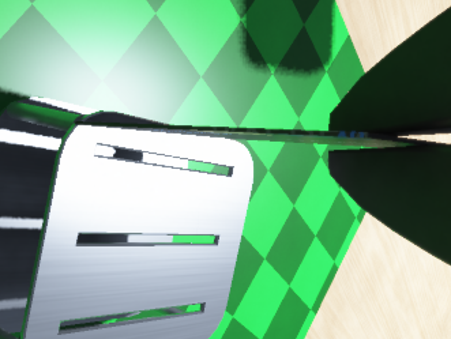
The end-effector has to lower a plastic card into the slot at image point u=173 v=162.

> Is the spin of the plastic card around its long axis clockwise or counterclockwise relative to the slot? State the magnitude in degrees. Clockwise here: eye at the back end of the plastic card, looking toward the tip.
6° counterclockwise
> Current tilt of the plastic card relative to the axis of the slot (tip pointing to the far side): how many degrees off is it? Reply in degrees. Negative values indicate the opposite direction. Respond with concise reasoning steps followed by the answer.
If it were straight, the plastic card would be seen about 42° from end-on
It's seen about 37° from end-on
Its back end leans 42 - 37 = 5° to the near side, so its tip points to the far side
So: 5
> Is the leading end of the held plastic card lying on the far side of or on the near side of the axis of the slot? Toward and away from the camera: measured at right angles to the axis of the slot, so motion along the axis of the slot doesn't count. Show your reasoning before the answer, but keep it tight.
Tip at (162, 131), slot at (173, 162)
Gap along the axis ≈ 3.6 mm
Pushed straight in, it lands at (154, 129)
Its miss has a component of 26.1 px to the near side
Scale that way ≈ 2.53 px/mm
Offset = 26.1 / 2.53 = 10.3 mm
So: near side
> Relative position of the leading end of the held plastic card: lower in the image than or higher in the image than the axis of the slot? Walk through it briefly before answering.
Tip at (162, 131), slot at (173, 162)
Gap along the axis ≈ 3.6 mm
Pushed straight in, it lands at (154, 129)
Its miss has a component of 27.6 px toward the top of the picture
Scale that way ≈ 3.34 px/mm
Offset = 27.6 / 3.34 = 8.3 mm
So: higher
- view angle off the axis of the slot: 44°
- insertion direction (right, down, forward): [-0.80, -0.19, 0.56]
